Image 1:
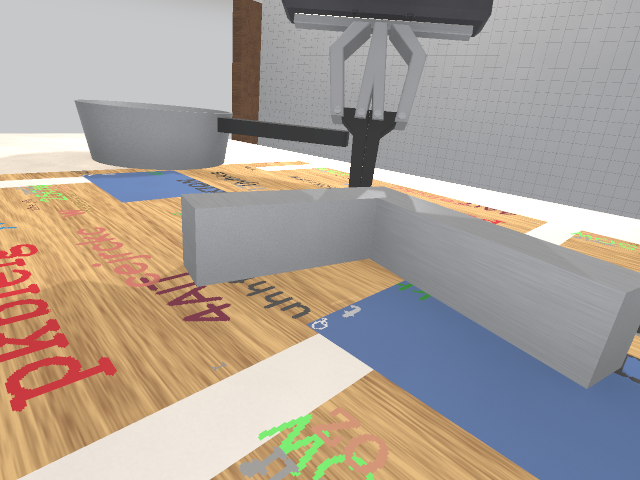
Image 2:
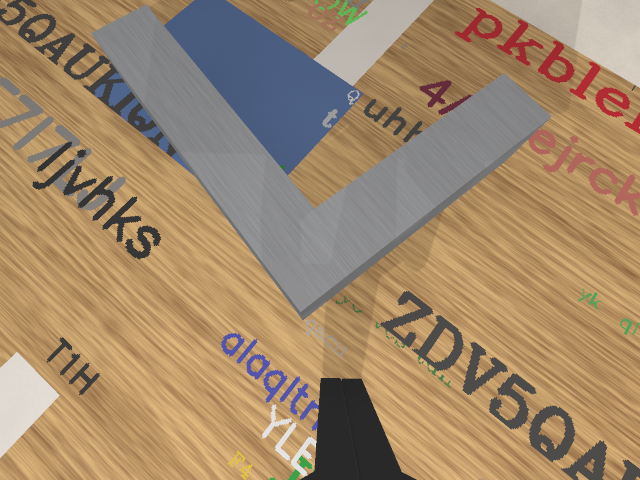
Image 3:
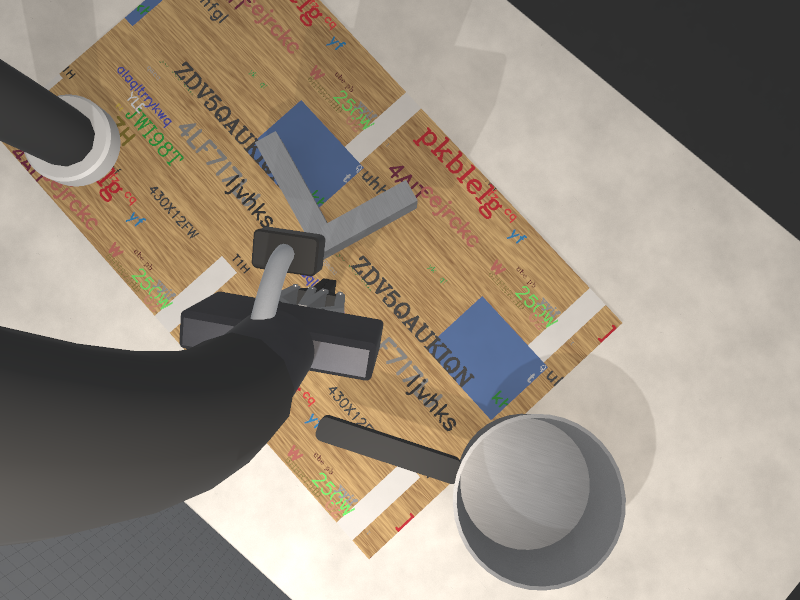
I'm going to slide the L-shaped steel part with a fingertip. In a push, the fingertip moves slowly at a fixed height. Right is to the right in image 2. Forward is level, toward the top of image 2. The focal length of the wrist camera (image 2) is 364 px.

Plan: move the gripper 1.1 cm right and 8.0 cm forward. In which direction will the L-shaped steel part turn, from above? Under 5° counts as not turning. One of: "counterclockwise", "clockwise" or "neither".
counterclockwise
